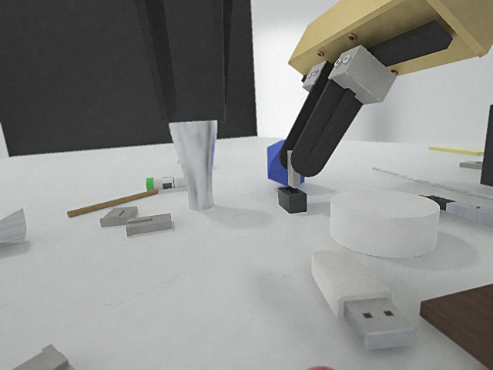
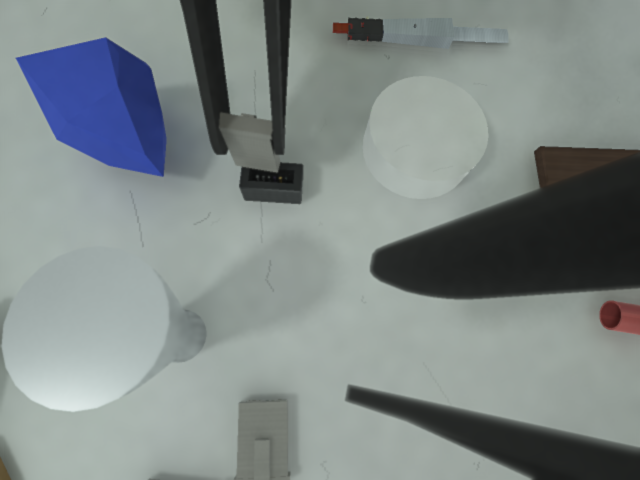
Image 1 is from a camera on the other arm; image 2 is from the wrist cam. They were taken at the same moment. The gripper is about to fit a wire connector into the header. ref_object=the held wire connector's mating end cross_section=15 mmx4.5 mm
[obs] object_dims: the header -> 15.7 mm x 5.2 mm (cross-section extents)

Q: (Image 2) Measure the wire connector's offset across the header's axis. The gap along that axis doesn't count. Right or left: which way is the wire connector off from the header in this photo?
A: It's off to the left.
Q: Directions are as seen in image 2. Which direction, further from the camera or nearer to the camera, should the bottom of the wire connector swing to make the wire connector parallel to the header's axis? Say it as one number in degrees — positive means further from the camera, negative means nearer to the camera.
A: +3
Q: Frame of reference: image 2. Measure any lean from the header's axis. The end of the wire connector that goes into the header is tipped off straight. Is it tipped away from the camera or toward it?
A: toward
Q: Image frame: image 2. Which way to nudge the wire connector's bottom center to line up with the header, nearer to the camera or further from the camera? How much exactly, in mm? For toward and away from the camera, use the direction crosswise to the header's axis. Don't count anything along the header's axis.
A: nearer, 5 mm
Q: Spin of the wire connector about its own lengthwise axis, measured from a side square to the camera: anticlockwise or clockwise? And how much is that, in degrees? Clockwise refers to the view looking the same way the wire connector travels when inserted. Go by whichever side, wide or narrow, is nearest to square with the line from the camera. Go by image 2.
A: clockwise, 29°
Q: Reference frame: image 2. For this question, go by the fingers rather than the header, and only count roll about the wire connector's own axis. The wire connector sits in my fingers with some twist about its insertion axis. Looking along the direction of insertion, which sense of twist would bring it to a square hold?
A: Counterclockwise
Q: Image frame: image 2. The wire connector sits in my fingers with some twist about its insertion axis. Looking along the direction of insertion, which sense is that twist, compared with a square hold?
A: Clockwise
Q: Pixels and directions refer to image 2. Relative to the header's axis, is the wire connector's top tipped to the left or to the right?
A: left
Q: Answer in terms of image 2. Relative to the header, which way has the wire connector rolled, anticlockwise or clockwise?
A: clockwise
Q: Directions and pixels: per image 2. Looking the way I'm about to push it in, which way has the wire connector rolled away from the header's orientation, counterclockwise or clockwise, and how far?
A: Clockwise, 8°.
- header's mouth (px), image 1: [291, 190]
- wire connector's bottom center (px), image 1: [294, 186]
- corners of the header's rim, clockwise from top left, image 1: [283, 188], [291, 187], [300, 192], [292, 193]
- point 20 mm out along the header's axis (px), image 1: [290, 158]
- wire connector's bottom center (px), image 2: [258, 163]
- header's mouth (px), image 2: [271, 175]
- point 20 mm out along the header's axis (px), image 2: [266, 145]
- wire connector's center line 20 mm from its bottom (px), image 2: [247, 129]
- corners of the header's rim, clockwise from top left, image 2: [249, 167], [294, 170], [293, 183], [248, 180]
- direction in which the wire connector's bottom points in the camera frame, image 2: [0.01, 0.32, 0.95]
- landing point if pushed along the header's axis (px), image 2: [258, 165]
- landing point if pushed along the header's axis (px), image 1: [294, 188]
